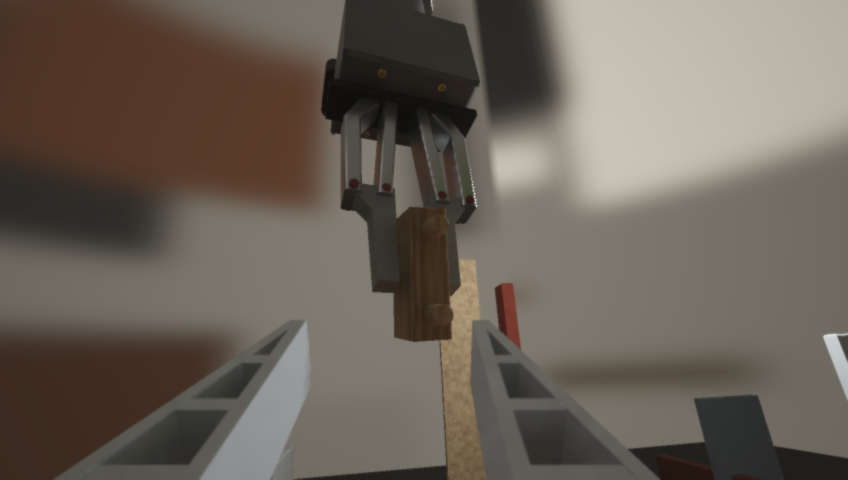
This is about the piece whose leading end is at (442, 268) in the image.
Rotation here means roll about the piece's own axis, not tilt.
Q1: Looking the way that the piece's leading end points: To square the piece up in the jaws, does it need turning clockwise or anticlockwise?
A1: anticlockwise
